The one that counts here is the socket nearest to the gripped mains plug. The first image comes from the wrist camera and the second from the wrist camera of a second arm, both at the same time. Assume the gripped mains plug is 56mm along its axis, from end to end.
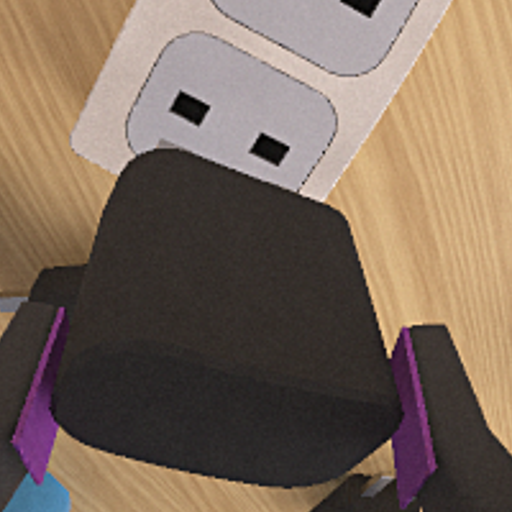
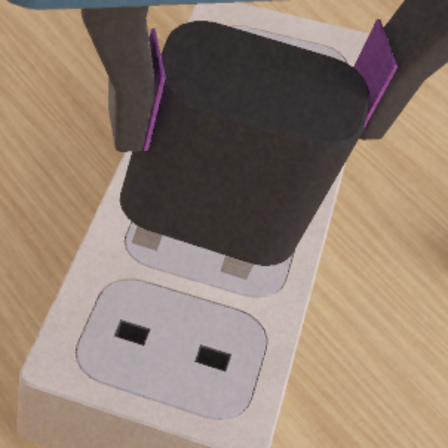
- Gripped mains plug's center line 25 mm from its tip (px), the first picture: x=227, y=261
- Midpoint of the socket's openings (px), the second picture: x=172, y=345
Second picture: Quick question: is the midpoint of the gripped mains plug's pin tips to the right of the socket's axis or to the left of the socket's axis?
Left
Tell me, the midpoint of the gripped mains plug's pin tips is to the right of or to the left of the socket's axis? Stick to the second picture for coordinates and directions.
Left
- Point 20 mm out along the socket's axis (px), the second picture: x=185, y=296
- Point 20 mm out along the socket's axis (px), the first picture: x=226, y=166
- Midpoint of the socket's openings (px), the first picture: x=230, y=129
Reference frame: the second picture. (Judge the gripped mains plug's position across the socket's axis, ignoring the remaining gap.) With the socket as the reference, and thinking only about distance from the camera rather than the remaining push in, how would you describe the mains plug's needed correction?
Closer to the camera
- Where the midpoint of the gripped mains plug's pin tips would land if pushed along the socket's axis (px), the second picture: x=169, y=333
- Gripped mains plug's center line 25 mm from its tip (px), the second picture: x=218, y=187
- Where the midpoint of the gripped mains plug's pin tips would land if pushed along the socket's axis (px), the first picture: x=231, y=114
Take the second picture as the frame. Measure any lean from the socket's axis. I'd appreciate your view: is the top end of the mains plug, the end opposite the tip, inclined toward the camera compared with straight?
Yes
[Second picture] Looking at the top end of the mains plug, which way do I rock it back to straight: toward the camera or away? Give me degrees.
Away from the camera, 4°
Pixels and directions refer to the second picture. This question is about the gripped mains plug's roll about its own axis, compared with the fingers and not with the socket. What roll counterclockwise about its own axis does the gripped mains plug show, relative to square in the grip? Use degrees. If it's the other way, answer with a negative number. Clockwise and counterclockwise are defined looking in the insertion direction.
-24
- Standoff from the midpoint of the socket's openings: 0.0304 m
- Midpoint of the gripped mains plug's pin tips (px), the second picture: x=189, y=256
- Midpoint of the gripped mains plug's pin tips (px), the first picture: x=225, y=172
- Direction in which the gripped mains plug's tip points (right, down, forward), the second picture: [-0.09, 0.50, 0.86]
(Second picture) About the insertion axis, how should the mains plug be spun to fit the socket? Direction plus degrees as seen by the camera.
CW 3°
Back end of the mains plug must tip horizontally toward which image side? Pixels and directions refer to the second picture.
Left
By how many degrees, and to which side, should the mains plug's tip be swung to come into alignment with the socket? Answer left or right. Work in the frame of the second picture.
5 degrees, right
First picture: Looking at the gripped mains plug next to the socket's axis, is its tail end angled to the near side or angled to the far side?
Far side
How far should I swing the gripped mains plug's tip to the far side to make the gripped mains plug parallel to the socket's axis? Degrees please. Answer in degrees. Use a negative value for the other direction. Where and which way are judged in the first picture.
6
